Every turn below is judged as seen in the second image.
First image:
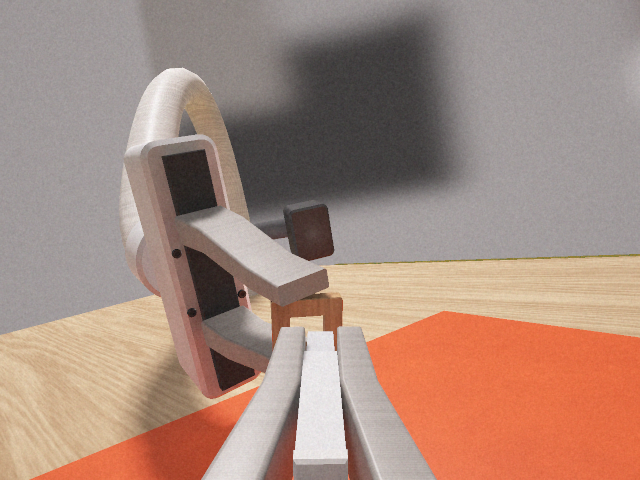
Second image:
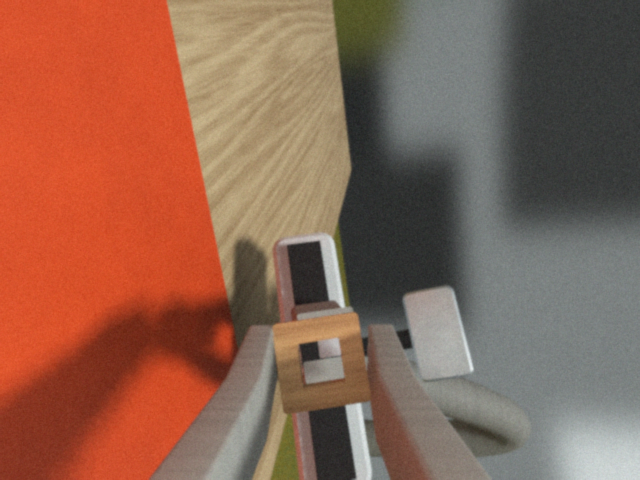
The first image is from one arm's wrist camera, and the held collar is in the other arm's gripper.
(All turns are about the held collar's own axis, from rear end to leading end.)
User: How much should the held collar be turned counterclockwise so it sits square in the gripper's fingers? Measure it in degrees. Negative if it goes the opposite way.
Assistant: -8.2

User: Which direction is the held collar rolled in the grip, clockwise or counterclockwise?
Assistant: counterclockwise
